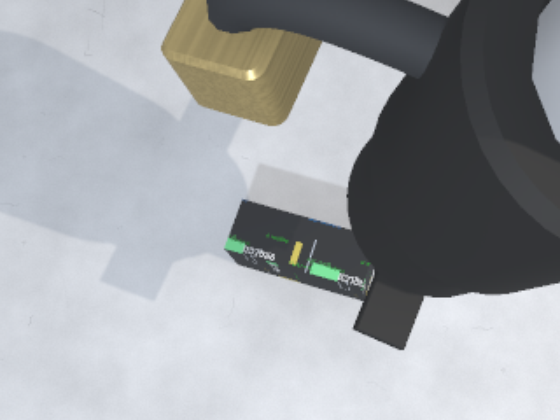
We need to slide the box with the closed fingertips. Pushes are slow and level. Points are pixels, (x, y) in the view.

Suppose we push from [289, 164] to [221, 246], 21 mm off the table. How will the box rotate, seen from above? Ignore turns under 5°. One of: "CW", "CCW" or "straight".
CCW
